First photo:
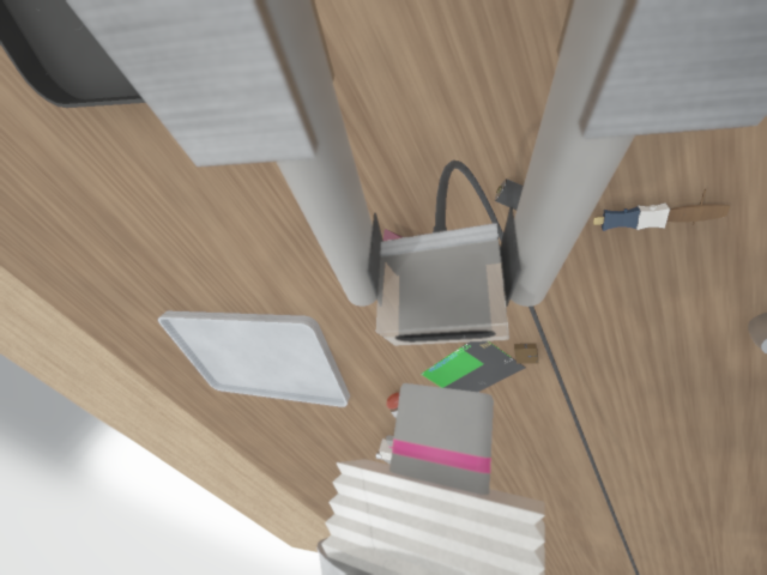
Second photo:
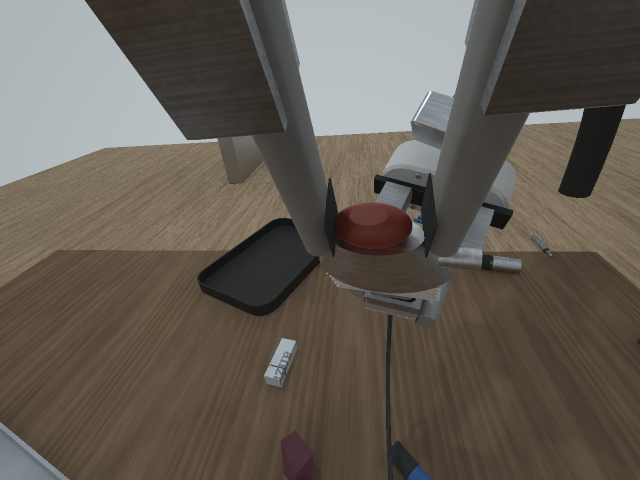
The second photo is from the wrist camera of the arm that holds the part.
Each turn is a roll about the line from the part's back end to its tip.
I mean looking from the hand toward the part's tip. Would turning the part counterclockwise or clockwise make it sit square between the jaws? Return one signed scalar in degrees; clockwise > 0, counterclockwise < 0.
-9
